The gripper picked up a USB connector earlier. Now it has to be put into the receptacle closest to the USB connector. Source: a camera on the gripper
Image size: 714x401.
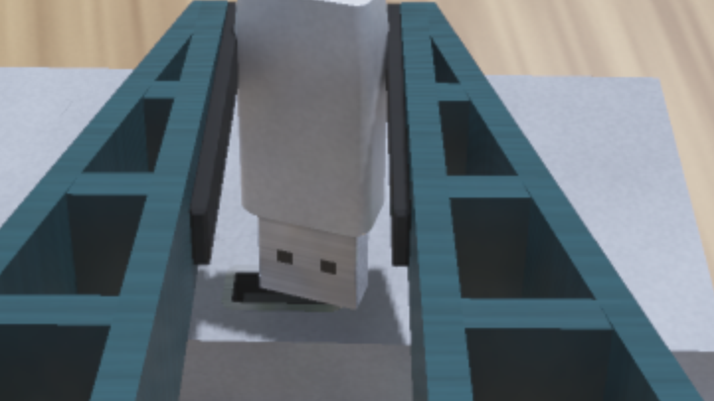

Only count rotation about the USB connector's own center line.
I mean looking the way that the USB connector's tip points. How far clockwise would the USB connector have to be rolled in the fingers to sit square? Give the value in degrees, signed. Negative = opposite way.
-18
